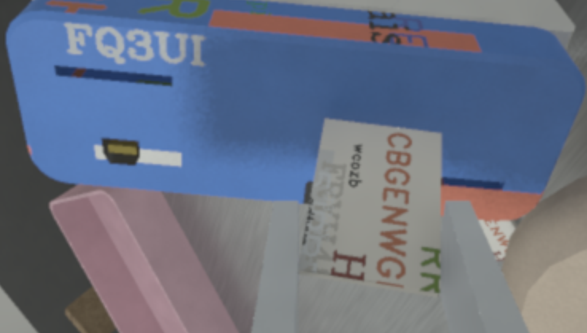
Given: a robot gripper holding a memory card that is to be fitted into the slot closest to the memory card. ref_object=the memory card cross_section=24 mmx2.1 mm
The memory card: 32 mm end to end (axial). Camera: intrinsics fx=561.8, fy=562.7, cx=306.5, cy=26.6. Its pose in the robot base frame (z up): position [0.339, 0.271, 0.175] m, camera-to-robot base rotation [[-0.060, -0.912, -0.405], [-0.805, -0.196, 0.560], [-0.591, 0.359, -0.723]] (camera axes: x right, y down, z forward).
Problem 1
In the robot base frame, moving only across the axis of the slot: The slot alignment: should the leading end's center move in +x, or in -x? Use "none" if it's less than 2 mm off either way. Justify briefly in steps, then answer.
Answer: Move right ≈ 12.4 mm, along [0.18, -0.82, -0.54]
Move away from the camera ≈ 22.9 mm, along [-0.98, -0.09, -0.19]
x: 12.4 × 0.18 + 22.9 × -0.98 = -20.2 mm
=> -x

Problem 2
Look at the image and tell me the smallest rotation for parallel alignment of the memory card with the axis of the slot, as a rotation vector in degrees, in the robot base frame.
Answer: [9, 11, 9]

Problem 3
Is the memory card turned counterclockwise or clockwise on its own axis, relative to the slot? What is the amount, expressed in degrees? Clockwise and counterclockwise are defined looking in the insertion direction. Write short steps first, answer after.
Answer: Across its leading end, its midline runs from (325, 120) to (440, 135)
Matched to the slot, that would run from (325, 117) to (439, 138)
So it's rolled about 5° counterclockwise
=> Counterclockwise, 5 degrees

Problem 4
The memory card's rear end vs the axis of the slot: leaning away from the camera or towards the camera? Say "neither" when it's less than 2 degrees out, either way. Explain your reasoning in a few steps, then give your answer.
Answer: If it were straight, the memory card would be seen about 41° from end-on
It's seen about 54° from end-on
Its rear end leans 54 - 41 = 13° away from the camera, so its leading end points towards the camera
=> Away

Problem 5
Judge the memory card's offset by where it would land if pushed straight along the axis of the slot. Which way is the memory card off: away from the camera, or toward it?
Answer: toward

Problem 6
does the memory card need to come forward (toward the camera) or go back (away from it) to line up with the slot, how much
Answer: back, 22.9 mm

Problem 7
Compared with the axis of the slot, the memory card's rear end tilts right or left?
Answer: Left

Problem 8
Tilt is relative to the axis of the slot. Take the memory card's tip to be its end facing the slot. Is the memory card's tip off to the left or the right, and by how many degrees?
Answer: The right, 12°

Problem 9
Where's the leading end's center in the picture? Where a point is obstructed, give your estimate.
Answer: (382, 128)

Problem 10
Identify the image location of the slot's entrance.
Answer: (451, 181)

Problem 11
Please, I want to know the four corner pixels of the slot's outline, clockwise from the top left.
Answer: (399, 172), (505, 182), (502, 190), (397, 181)

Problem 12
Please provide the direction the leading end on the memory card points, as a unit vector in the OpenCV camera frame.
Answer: [0.17, -0.70, 0.70]

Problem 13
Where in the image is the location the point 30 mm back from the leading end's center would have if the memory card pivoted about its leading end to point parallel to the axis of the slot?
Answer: (397, 249)

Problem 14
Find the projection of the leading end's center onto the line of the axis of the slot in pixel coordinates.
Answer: (454, 195)

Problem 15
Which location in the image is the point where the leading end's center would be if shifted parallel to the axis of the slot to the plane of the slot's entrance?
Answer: (380, 115)
